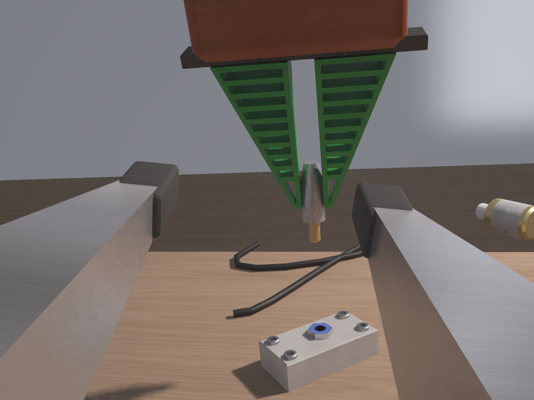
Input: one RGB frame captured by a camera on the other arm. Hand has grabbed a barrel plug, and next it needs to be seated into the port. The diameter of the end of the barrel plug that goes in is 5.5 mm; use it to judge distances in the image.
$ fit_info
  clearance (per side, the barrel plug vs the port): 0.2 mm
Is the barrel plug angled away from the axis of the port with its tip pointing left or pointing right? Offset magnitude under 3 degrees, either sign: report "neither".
neither

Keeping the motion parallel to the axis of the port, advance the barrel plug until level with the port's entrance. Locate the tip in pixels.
x=320, y=328

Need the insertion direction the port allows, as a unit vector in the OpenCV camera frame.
[0.08, 0.96, 0.27]

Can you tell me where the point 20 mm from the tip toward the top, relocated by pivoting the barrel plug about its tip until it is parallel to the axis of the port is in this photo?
x=312, y=202

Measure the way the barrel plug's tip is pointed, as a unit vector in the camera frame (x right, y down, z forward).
[0.07, 0.96, 0.27]

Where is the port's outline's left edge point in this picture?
x=314, y=328

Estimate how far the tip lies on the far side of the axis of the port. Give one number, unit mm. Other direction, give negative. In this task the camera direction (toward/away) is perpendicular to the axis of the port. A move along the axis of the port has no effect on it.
0.0

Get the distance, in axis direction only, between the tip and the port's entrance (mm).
48.1

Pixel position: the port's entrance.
x=320, y=328

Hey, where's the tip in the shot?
x=315, y=241
